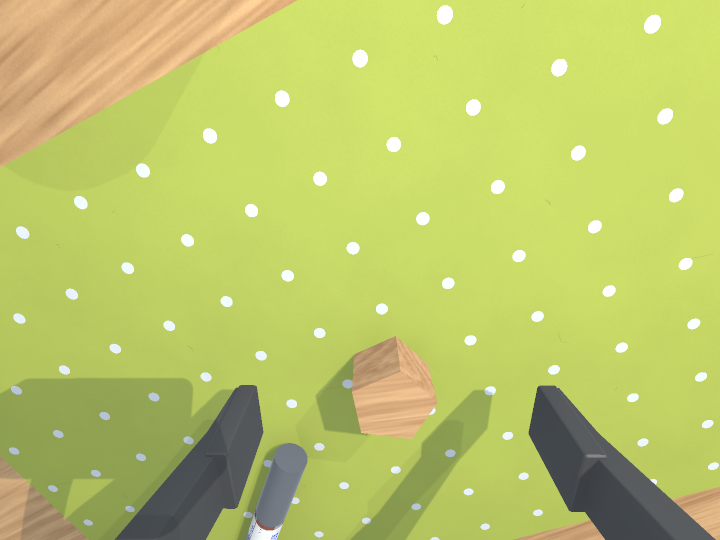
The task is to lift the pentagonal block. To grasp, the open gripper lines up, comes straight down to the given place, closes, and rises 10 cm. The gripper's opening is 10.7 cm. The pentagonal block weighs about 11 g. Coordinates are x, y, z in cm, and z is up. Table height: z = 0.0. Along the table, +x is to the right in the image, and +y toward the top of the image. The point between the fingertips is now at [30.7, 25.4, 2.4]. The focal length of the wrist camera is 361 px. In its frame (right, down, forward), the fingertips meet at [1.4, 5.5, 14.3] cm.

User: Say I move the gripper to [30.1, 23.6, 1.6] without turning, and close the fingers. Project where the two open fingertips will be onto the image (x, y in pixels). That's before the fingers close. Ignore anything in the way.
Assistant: [254, 428] and [502, 429]

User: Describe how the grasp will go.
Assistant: It's held firmly, and lifts cleanly.
